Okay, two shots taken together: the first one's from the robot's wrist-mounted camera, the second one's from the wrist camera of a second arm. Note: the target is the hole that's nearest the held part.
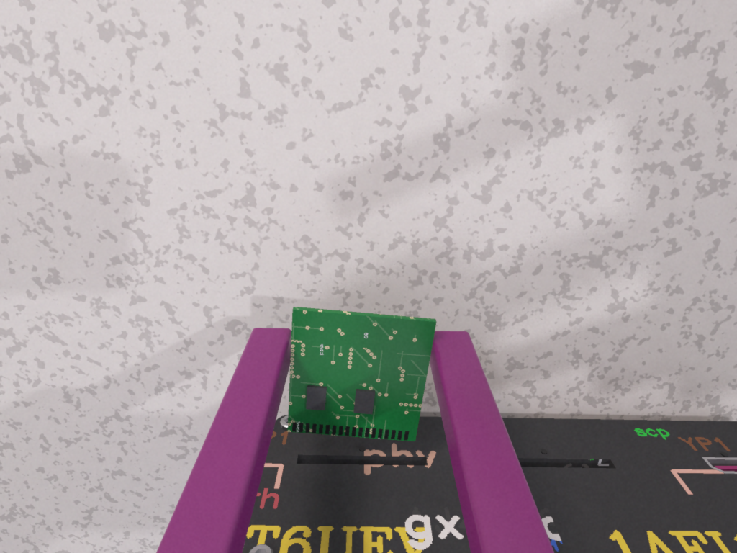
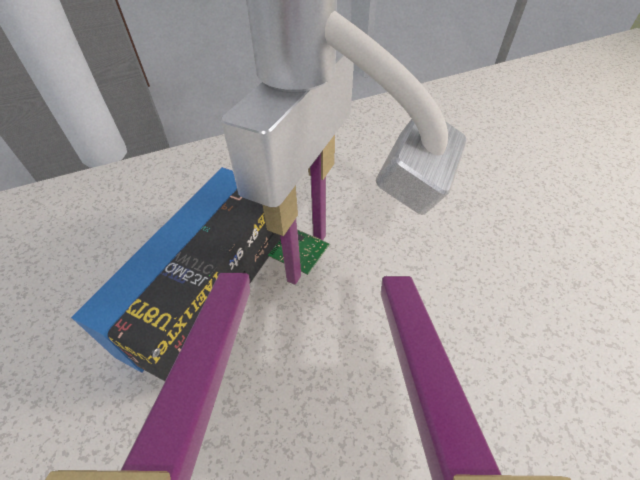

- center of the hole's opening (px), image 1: (362, 460)
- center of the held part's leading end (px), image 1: (351, 435)
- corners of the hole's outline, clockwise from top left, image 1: (297, 454), (426, 456), (427, 465), (296, 463)
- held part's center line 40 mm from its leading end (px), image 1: (364, 320)
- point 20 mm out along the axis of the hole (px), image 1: (363, 409)
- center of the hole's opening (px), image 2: (268, 240)
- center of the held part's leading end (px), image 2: (280, 240)
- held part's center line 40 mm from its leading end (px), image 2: (317, 258)
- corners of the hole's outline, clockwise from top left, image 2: (278, 224), (279, 226), (256, 257), (256, 255)
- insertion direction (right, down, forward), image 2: [-0.90, -0.33, 0.28]
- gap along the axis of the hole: 11.0 mm
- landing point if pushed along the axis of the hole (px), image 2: (269, 237)
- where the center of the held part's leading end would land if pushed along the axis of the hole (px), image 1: (351, 462)
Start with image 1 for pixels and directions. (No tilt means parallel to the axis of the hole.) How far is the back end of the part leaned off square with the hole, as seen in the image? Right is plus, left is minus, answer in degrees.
4°
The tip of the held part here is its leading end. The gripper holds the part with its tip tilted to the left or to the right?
The tip is tilted to the left.
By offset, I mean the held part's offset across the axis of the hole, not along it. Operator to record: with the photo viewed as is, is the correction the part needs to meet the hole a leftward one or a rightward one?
Rightward
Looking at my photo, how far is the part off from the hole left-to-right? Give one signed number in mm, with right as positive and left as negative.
-3.4 mm
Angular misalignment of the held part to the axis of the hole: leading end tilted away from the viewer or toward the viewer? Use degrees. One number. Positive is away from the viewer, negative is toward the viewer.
0
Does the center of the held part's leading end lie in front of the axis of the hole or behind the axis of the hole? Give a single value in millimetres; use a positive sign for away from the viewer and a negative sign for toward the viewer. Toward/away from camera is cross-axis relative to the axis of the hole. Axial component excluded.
-1.2
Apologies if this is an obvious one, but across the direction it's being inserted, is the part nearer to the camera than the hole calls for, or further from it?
nearer
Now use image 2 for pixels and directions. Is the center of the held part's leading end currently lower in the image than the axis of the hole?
no
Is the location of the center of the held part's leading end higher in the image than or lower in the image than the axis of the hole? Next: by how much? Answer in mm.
higher, 3.5 mm
